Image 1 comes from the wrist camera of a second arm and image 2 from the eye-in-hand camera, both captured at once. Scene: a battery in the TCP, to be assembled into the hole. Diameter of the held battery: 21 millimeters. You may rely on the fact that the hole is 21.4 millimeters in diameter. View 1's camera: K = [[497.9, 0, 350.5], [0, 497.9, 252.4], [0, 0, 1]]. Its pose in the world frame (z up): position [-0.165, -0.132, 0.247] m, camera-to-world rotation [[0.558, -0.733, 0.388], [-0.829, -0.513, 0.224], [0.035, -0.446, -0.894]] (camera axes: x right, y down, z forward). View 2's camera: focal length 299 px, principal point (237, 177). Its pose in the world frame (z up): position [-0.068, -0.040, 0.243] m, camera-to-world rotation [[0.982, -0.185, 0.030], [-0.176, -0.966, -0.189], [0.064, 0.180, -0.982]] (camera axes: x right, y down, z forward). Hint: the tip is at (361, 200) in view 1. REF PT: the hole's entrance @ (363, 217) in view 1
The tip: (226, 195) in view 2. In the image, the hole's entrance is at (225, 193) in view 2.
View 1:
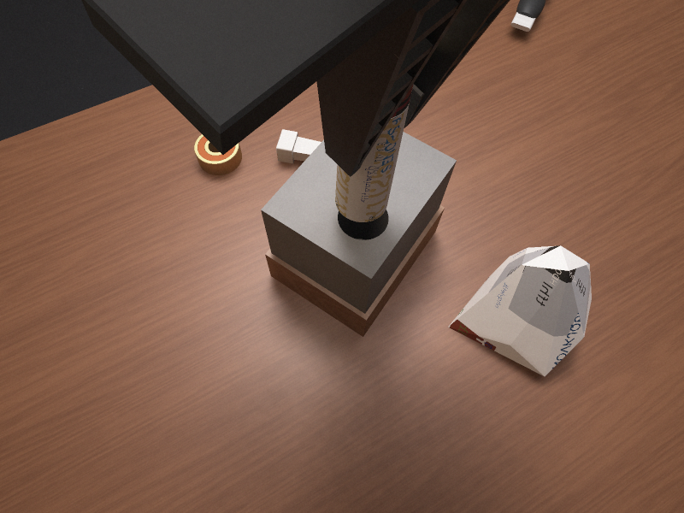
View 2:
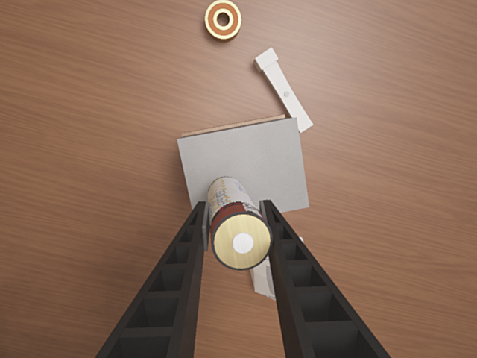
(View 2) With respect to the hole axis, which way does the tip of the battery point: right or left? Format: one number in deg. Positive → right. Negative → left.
-3
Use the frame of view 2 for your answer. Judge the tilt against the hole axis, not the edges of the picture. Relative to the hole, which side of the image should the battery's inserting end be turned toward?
Right
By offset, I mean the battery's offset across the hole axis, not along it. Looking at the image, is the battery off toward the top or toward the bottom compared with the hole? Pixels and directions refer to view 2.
It's off toward the top of the image.
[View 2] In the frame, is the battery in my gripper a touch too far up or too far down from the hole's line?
up
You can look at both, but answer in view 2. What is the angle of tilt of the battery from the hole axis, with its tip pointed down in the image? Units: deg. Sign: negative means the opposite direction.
+1
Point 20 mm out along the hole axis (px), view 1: (366, 190)
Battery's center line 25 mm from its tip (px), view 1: (366, 160)
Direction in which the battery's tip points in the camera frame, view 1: [-0.06, 0.49, 0.87]
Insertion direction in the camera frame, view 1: [-0.03, 0.45, 0.89]
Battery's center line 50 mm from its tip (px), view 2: (235, 223)
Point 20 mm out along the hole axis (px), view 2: (226, 202)
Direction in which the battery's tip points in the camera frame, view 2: [-0.11, -0.17, 0.98]
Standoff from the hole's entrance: 10.7 mm
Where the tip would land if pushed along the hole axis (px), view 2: (225, 190)
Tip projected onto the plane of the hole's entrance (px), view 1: (360, 214)
